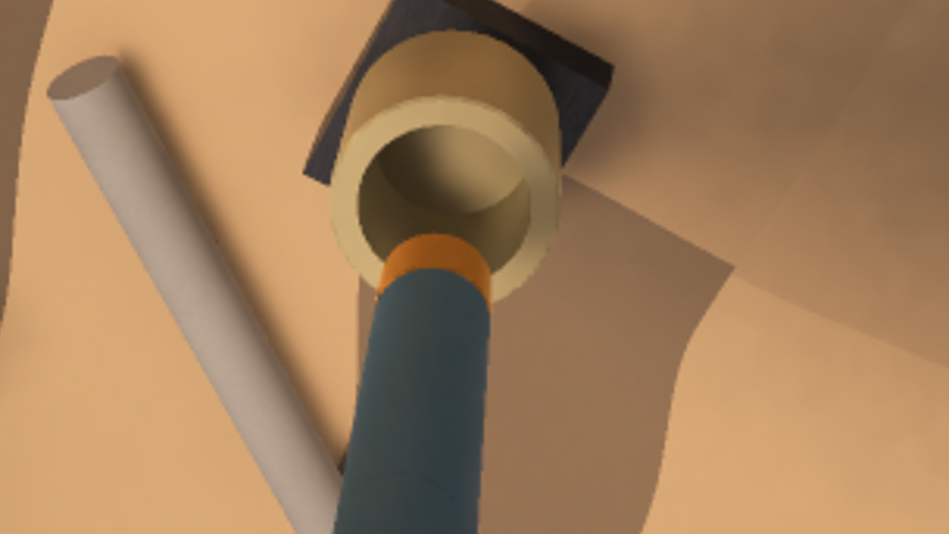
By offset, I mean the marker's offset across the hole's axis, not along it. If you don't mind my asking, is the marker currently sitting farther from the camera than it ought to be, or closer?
farther

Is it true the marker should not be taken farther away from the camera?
Yes

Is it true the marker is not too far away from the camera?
No
